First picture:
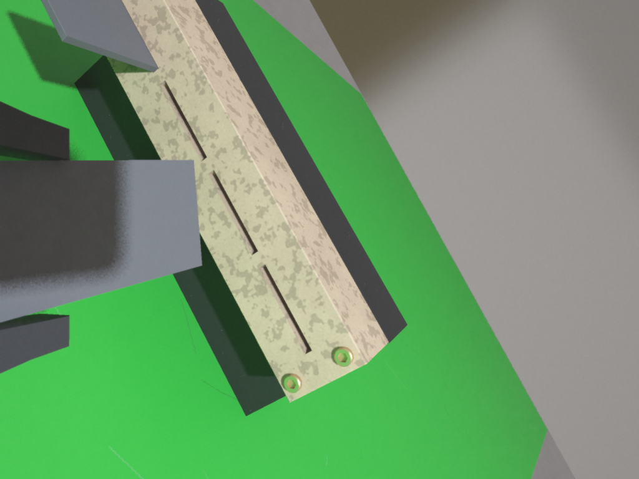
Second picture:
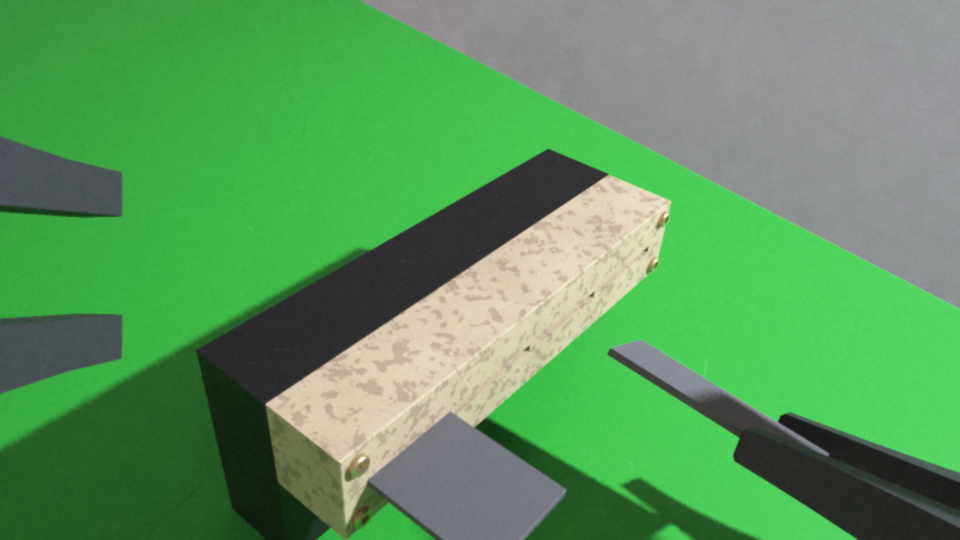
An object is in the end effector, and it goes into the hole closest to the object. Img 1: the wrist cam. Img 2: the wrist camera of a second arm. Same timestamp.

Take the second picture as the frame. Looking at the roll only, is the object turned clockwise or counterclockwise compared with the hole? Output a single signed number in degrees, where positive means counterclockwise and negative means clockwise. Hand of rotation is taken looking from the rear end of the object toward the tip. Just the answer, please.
-30
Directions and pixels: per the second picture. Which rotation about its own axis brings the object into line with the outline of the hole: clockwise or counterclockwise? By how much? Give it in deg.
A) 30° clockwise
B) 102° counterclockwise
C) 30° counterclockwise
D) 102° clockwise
C
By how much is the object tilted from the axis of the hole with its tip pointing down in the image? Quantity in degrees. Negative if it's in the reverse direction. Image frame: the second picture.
-3
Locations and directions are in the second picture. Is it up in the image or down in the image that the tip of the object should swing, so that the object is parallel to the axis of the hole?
Down
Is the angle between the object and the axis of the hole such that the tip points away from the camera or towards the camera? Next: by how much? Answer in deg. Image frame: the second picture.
Towards, 5°
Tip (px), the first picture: [195, 213]
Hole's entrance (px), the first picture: [232, 212]
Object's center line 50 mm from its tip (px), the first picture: [55, 233]
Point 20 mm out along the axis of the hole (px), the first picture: [199, 213]
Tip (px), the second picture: [624, 346]
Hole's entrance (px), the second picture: [567, 316]
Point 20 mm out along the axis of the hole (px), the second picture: [617, 342]
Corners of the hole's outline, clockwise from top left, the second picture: [539, 336], [594, 290], [593, 297], [538, 343]
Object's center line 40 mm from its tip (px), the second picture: [734, 414]
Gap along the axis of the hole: 22.7 mm
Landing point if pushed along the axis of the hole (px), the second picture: [567, 315]
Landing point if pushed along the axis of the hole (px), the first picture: [233, 211]
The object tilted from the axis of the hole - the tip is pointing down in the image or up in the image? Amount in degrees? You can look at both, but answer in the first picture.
Up, 4°
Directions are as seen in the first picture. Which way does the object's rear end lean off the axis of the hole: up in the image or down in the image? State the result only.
Down
